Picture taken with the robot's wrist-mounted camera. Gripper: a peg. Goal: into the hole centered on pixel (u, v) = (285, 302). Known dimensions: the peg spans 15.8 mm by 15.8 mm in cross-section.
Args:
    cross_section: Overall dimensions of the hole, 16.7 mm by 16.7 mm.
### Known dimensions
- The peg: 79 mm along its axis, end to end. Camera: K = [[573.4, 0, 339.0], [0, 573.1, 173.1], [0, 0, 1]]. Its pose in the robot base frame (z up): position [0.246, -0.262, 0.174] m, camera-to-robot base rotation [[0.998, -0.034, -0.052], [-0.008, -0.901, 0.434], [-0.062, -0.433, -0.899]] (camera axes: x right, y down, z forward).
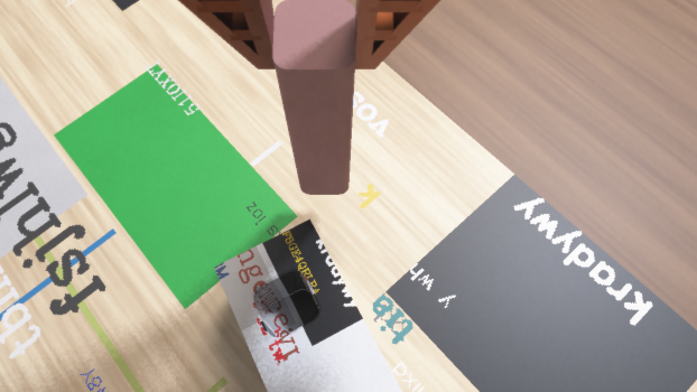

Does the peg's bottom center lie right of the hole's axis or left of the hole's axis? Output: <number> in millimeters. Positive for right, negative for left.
24.5

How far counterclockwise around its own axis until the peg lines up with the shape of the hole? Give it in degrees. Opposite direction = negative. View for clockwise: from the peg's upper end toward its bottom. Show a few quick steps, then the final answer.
Across its bottom, its midline runs from (300, 171) to (349, 171)
Matched to the hole, that would run from (302, 181) to (346, 160)
So it's rolled about 28° clockwise
So: 28

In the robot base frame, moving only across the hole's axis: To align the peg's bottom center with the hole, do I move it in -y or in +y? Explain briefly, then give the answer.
Move right ≈ -24.5 mm, along [0.95, 0.32, 0.00]
Move away from the camera ≈ -35.4 mm, along [-0.32, 0.95, 0.00]
y: -24.5 × 0.32 + -35.4 × 0.95 = -41.5 mm
So: -y

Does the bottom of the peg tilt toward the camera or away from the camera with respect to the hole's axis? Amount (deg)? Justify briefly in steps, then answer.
If it were straight, the peg would be seen about 26° from end-on
It's seen about 20° from end-on
Its upper end leans 26 - 20 = 6° toward the camera, so its bottom points away from the camera
So: away, 6°

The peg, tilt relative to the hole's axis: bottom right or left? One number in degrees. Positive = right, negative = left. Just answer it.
-1

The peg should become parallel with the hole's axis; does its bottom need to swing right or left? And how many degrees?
right, 1°

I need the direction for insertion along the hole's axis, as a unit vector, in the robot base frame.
[0.00, 0.00, -1.00]

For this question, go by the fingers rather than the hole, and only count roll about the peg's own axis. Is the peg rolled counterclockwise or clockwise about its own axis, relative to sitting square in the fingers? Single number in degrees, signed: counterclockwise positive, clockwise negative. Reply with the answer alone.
0

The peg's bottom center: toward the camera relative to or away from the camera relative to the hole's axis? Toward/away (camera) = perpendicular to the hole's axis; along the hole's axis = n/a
away

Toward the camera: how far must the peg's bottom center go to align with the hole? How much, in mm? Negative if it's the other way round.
35.4

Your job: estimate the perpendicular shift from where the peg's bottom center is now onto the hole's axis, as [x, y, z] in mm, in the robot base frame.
[-11.9, -41.4, 0.0]

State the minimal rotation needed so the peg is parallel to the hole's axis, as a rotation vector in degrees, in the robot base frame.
[-6, -3, 0]

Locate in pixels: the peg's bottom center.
(324, 171)

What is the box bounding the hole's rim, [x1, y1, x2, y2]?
[249, 266, 323, 341]

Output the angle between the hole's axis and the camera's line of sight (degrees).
16°

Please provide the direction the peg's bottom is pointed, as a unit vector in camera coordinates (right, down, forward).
[0.00, 0.33, 0.94]

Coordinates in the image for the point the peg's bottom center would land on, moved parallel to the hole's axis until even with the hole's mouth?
(325, 176)

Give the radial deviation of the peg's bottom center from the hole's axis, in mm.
43.1 mm
